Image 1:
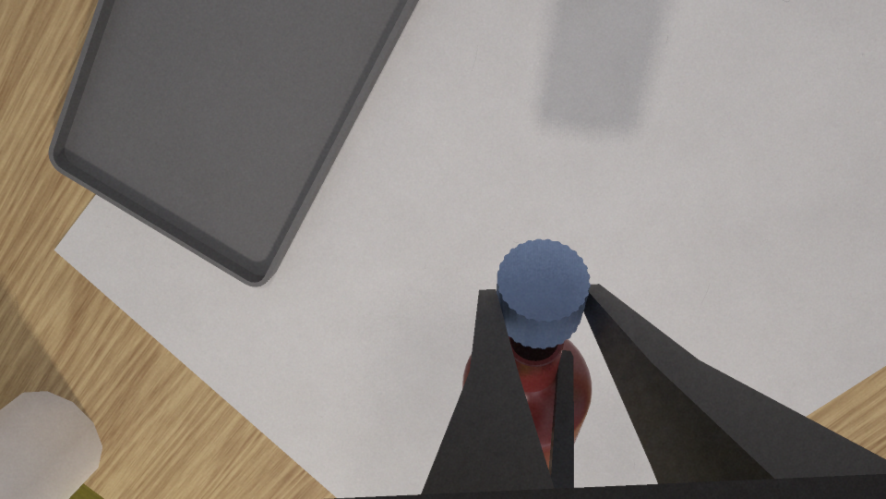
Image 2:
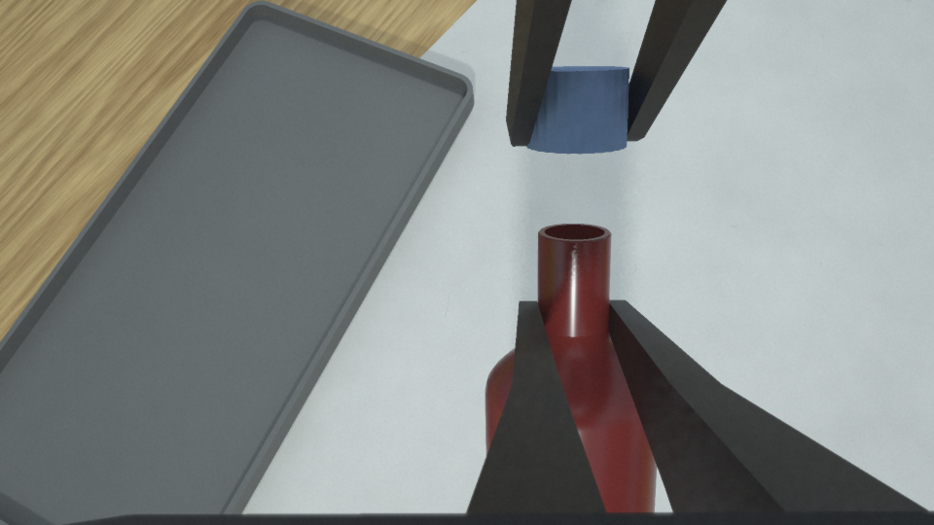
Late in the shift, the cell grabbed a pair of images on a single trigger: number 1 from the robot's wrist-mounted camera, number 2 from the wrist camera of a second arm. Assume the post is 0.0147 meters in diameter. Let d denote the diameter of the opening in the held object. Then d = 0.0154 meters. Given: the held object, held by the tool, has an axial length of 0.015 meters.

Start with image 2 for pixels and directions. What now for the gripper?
It's lined up and straight, so slide it straight on.
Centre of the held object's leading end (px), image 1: (538, 308)
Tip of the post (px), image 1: (534, 337)
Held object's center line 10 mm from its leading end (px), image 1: (541, 288)
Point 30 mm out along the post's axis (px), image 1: (542, 283)
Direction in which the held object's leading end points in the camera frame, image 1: [0.04, 0.49, 0.87]
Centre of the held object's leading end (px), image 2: (576, 146)
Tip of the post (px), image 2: (574, 231)
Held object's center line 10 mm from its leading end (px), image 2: (577, 93)
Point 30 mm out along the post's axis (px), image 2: (577, 78)
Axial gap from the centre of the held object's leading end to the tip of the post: 17 mm
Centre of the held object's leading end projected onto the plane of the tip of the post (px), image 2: (574, 231)
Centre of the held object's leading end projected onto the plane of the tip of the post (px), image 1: (534, 337)
